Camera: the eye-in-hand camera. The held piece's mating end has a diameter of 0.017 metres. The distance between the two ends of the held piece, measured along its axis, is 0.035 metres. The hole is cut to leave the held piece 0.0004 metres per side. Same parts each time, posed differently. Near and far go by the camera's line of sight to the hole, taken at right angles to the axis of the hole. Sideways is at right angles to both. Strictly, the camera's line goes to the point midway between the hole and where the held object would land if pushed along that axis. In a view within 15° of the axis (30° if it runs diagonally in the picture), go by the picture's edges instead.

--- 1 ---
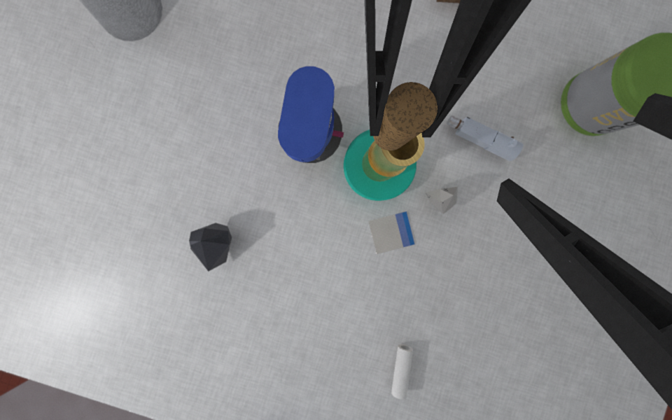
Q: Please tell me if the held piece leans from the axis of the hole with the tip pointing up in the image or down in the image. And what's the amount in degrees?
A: 0°
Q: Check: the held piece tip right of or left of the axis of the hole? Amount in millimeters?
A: 13 mm left

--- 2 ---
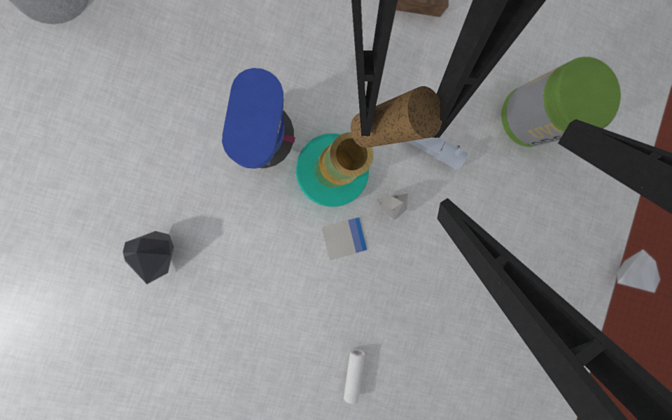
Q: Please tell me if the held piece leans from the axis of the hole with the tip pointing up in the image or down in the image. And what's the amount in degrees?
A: 2° up
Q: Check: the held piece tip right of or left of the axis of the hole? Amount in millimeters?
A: 0 mm

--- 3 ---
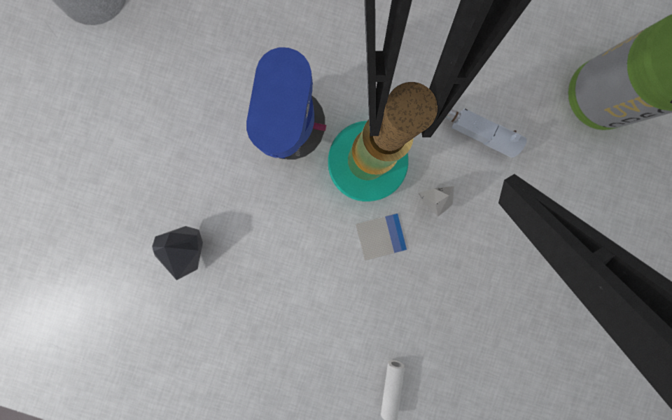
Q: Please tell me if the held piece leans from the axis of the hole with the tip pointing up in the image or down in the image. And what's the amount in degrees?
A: 0°
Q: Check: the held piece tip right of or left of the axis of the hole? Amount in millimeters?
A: 0 mm

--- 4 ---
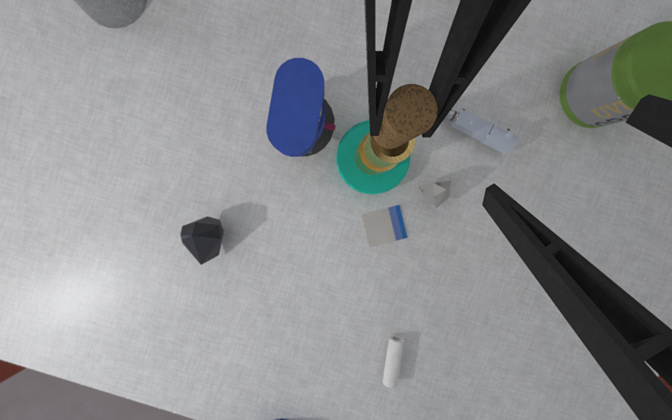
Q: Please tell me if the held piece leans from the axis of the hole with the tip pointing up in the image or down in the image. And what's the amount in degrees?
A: 0°
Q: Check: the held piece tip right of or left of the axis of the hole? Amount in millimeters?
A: 7 mm left

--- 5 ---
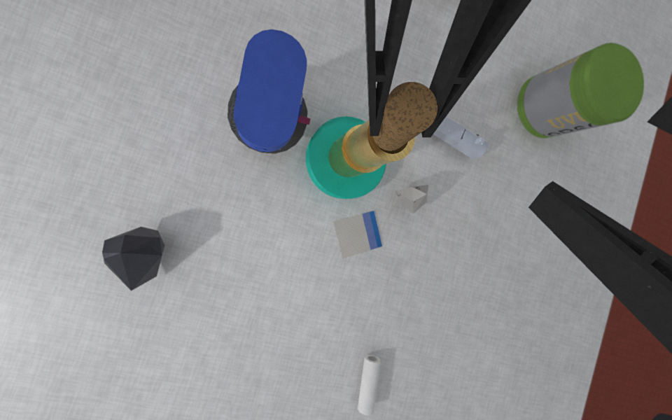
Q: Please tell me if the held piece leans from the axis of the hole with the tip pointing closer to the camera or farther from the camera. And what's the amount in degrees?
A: 11° farther
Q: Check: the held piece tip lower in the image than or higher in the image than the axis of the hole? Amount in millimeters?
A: 1 mm higher

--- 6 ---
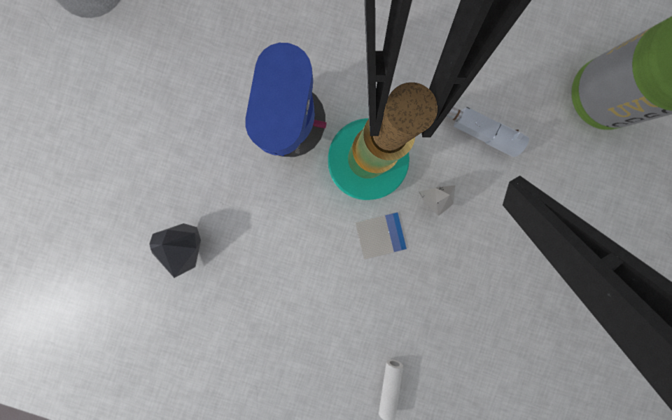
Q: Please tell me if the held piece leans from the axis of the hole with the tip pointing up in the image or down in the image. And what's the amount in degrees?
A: 0°
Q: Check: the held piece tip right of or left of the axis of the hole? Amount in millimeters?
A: 0 mm

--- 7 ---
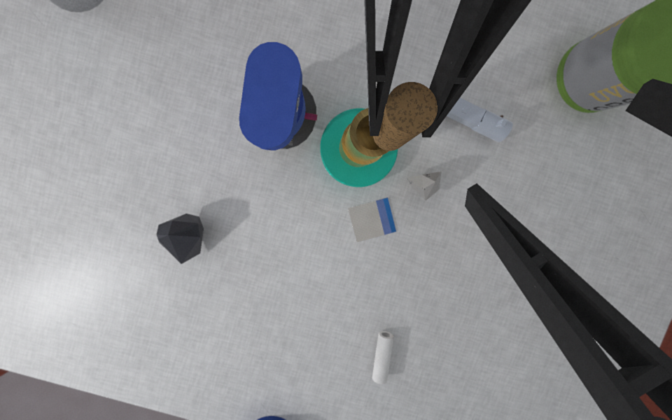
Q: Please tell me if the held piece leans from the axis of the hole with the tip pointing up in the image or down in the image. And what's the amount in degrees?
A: 6° down
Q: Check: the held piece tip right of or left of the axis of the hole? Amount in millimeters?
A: 6 mm right

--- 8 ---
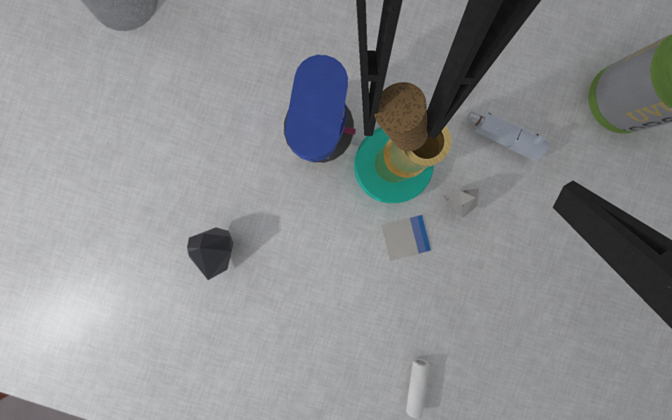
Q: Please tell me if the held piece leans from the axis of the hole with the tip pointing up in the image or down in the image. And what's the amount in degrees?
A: 1° down
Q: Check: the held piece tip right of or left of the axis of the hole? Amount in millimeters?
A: 11 mm left
